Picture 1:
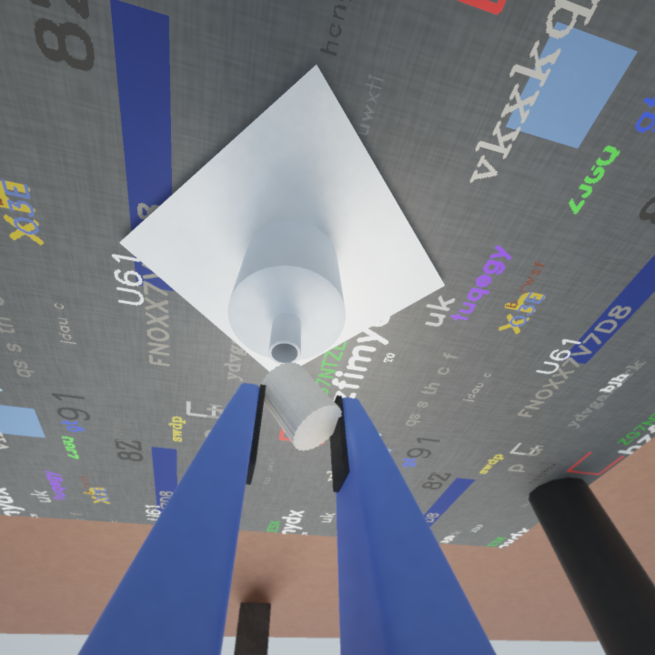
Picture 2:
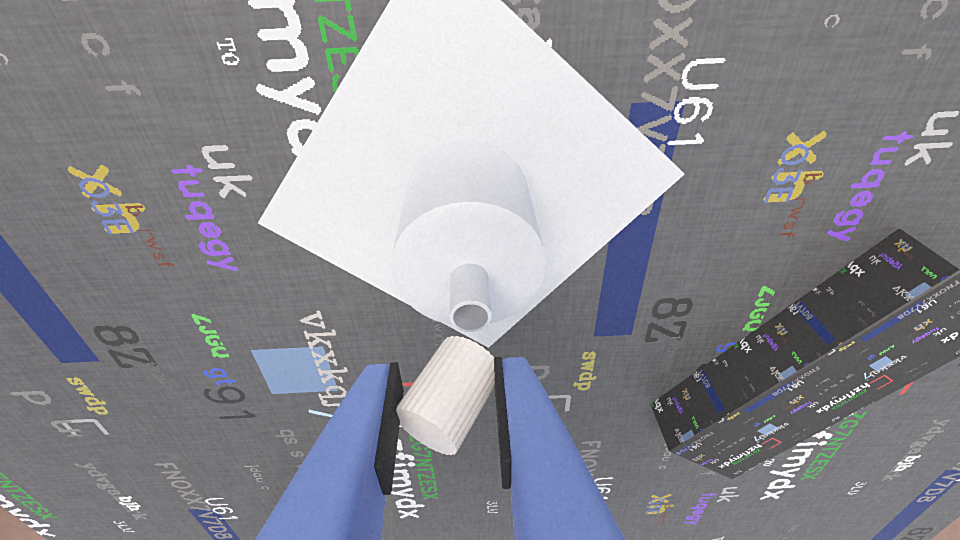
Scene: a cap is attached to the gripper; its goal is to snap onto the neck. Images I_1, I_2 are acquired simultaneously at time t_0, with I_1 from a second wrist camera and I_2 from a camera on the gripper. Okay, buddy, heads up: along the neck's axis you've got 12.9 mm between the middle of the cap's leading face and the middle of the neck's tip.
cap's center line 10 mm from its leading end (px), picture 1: (300, 405)
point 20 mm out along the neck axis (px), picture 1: (280, 403)
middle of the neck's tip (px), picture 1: (284, 353)
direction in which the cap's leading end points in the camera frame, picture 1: [-0.56, -0.48, 0.67]
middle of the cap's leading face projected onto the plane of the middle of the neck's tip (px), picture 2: (470, 318)
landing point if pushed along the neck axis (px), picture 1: (284, 352)
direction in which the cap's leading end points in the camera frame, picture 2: [0.48, -0.65, 0.60]
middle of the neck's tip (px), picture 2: (470, 317)
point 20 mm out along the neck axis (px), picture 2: (472, 384)

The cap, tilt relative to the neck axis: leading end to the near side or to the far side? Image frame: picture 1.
far side
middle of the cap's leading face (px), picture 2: (471, 358)
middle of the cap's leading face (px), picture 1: (282, 383)
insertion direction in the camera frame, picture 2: [-0.03, -0.60, 0.80]
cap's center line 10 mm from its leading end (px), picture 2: (447, 396)

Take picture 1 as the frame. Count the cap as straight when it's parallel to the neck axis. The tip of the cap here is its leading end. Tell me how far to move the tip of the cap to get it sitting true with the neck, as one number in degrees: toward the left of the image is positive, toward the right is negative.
-32°

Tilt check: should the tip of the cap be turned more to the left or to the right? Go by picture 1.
right

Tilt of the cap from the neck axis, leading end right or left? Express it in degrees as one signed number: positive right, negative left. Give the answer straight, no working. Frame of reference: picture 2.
+31
